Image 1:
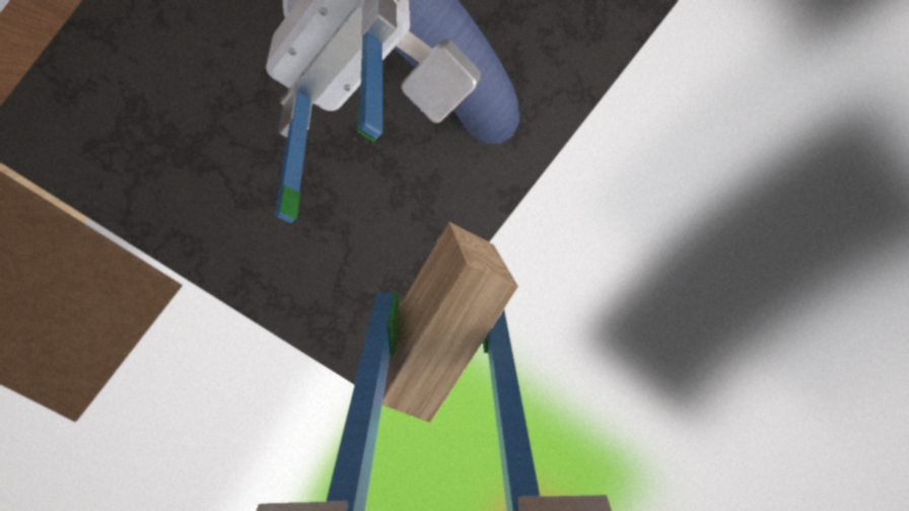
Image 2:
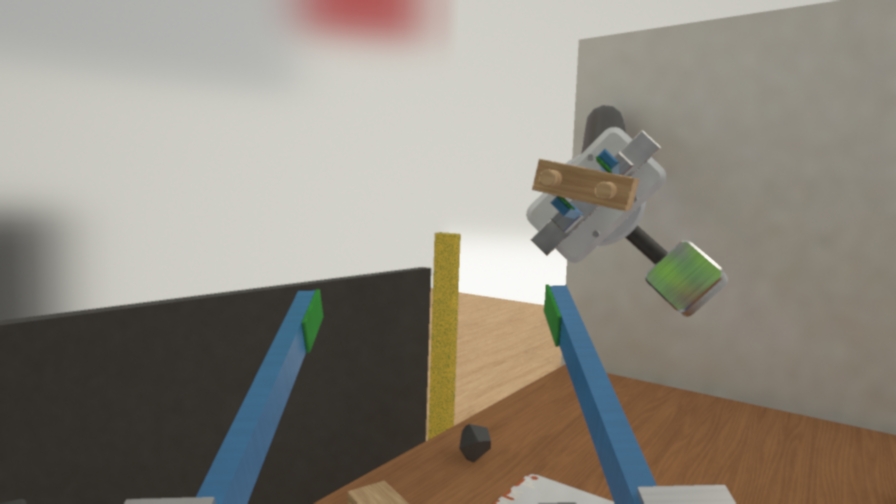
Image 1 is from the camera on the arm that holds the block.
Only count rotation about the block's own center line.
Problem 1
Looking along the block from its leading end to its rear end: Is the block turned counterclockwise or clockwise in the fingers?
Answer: counterclockwise
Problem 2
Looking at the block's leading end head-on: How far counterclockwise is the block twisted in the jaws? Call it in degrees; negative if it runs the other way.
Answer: 31.2
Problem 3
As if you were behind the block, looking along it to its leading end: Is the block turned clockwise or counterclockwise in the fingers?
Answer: clockwise
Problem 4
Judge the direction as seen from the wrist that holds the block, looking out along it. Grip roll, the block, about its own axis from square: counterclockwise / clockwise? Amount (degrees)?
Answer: 31.2° clockwise
